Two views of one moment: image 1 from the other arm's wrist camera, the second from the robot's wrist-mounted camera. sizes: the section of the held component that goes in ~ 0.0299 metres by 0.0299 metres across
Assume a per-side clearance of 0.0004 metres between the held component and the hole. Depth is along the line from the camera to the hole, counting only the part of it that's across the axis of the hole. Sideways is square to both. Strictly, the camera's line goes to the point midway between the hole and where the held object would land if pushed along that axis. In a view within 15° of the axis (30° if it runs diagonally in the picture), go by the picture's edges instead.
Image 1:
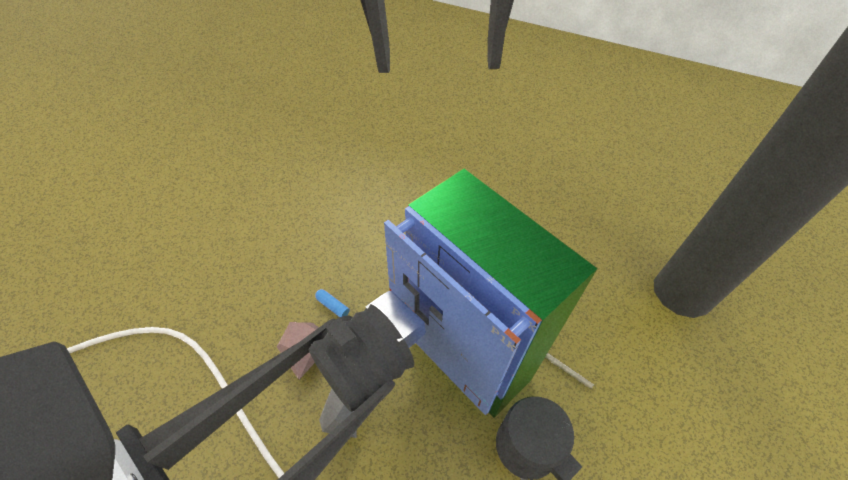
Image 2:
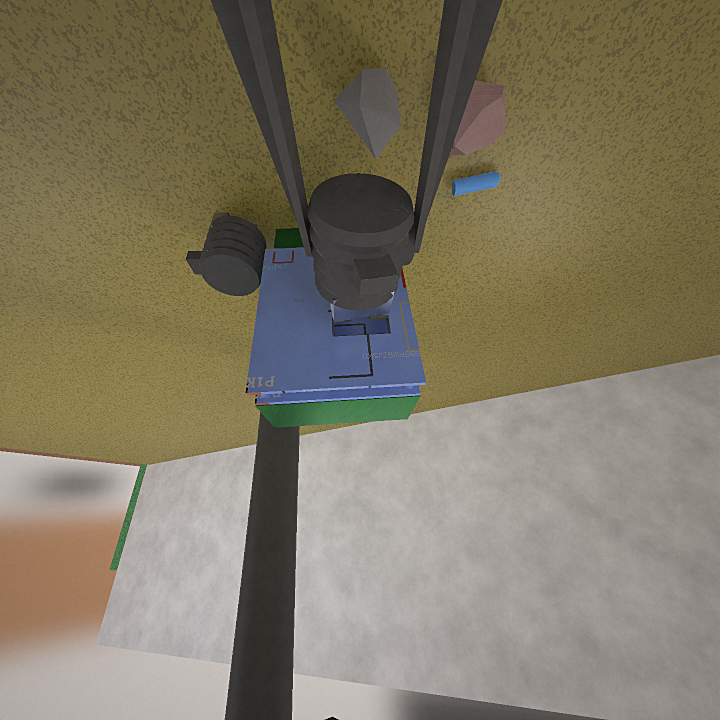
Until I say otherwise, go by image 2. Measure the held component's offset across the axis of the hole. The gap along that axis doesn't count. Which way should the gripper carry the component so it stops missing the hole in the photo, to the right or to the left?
It should carry it to the right.

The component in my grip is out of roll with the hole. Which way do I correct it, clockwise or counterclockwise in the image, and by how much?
Clockwise, by 9.6°.

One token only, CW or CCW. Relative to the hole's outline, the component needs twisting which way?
CW

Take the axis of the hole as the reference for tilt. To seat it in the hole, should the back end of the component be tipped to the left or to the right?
left
